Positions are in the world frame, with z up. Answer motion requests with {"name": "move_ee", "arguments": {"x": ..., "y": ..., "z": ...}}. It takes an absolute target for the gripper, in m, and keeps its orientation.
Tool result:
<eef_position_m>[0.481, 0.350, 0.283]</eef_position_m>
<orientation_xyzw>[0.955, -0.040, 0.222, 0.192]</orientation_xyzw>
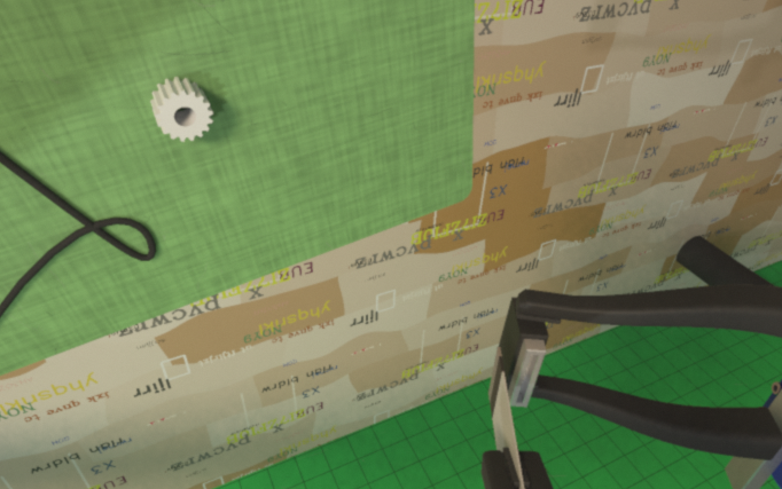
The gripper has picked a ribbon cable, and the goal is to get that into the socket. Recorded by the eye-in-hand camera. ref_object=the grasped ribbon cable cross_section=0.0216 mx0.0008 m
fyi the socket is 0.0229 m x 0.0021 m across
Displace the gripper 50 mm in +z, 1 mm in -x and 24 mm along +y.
{"name": "move_ee", "arguments": {"x": 0.480, "y": 0.374, "z": 0.333}}
